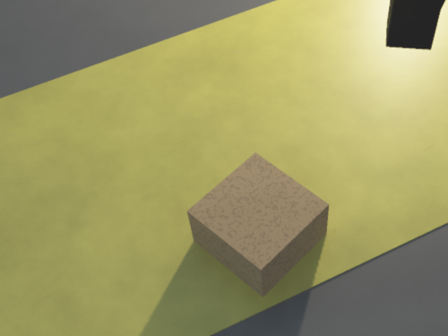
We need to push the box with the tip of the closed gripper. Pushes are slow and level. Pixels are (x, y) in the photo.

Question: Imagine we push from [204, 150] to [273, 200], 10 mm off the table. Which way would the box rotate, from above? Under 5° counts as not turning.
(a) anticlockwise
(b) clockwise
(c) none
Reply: b

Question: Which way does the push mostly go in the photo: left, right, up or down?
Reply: right
